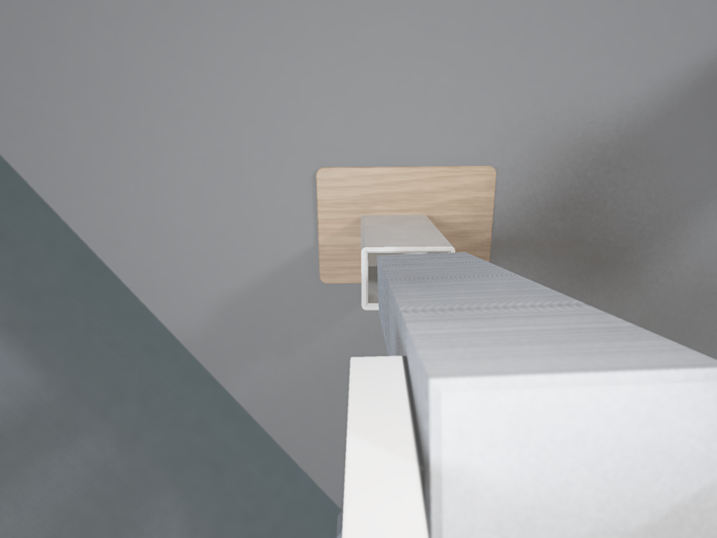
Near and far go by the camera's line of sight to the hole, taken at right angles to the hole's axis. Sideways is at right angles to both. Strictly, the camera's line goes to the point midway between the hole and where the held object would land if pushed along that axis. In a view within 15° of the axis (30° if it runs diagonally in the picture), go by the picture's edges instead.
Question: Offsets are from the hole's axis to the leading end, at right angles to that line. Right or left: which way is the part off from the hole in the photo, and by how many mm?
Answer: Right, 5 mm
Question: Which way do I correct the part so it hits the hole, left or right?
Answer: left
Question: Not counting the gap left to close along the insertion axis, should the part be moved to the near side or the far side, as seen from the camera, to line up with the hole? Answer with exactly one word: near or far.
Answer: far
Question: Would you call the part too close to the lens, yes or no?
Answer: Yes
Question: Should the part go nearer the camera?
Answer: No
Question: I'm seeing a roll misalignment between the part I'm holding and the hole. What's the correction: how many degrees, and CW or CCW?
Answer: 2° CW
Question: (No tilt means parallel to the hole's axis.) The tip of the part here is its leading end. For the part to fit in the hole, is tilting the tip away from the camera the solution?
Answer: No
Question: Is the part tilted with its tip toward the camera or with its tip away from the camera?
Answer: It's tilted 7° with its tip away from the camera.
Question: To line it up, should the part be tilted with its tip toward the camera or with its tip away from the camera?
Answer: Tilt it 7° with its tip toward the camera.
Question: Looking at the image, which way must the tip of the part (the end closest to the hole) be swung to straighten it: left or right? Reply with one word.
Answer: right
